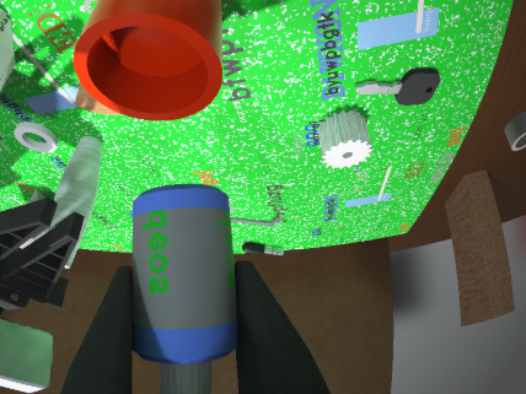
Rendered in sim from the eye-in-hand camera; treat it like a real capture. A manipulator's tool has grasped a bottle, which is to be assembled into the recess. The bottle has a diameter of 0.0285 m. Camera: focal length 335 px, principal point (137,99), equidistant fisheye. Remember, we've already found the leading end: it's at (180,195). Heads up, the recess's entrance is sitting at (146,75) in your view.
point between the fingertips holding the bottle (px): (183,271)
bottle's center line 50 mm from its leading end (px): (185,362)
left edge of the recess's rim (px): (87,67)
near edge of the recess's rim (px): (148,26)
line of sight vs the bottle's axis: 75°
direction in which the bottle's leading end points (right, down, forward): [0.00, -0.85, 0.53]
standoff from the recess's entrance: 18.1 mm
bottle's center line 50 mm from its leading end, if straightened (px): (154,365)
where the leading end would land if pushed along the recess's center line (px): (186,145)

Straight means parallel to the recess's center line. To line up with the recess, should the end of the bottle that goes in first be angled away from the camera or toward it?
away

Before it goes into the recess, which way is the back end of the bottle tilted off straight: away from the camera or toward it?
The back end is tilted 8° away from the camera.

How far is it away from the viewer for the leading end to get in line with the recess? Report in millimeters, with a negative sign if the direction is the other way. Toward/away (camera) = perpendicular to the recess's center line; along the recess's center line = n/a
-30.4

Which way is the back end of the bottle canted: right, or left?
It's canted right.

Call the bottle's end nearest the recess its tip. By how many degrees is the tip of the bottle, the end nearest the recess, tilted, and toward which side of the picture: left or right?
10° to the left
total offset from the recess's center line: 33.6 mm
